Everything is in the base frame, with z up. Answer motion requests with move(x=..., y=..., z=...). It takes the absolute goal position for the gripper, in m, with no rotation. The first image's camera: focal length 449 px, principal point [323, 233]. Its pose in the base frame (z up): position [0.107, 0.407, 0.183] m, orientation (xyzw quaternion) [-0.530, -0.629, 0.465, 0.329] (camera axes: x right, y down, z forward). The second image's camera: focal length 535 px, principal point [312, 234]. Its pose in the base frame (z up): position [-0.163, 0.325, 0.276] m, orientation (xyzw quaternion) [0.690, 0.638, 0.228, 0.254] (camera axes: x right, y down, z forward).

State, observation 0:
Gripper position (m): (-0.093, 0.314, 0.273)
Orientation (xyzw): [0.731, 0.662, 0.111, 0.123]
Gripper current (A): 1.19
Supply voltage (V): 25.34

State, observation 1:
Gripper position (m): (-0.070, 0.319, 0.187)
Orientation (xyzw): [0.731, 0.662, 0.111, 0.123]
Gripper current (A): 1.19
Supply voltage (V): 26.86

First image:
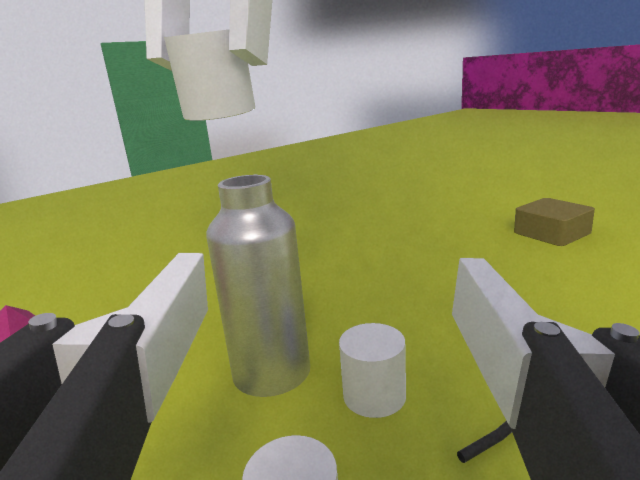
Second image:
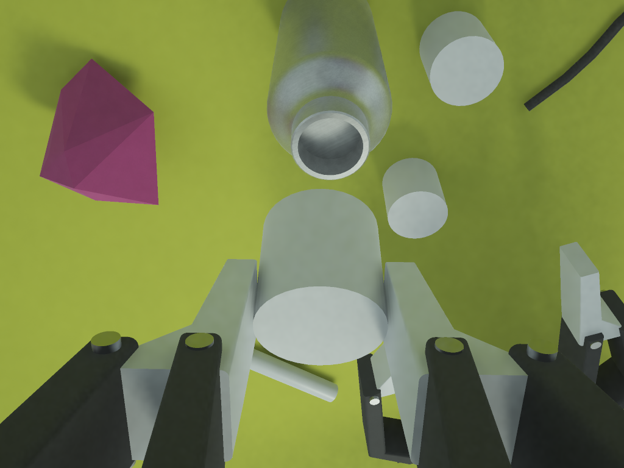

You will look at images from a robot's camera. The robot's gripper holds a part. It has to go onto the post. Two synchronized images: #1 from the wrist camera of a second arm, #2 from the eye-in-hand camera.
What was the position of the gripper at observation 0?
(-0.093, 0.314, 0.273)

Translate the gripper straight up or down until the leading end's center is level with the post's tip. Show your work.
Now at (-0.070, 0.319, 0.187)
Move by (0.000, 0.000, -0.031)
x: -0.070 + 0.000 = -0.070
y: 0.319 + 0.000 = 0.319
z: 0.187 - 0.031 = 0.156
=> move(x=-0.070, y=0.319, z=0.156)

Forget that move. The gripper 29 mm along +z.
move(x=-0.070, y=0.319, z=0.216)
